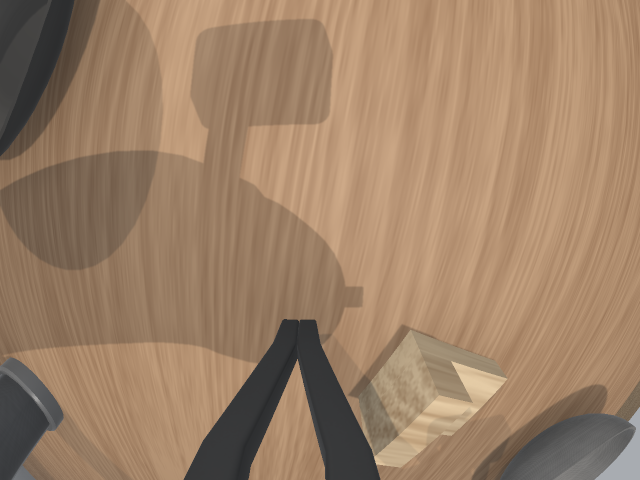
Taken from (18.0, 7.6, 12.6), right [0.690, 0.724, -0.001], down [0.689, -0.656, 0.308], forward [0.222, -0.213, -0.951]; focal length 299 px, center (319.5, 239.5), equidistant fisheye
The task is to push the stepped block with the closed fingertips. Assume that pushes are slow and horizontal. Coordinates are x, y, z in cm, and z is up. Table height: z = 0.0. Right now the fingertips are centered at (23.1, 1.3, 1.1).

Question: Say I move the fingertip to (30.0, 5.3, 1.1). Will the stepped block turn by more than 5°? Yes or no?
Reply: Yes

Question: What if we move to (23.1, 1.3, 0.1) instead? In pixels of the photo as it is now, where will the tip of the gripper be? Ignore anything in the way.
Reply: (300, 318)

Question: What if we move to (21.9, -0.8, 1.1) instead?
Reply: (249, 337)

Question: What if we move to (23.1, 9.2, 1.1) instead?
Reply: (433, 216)

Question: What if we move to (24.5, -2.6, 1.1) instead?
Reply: (265, 383)
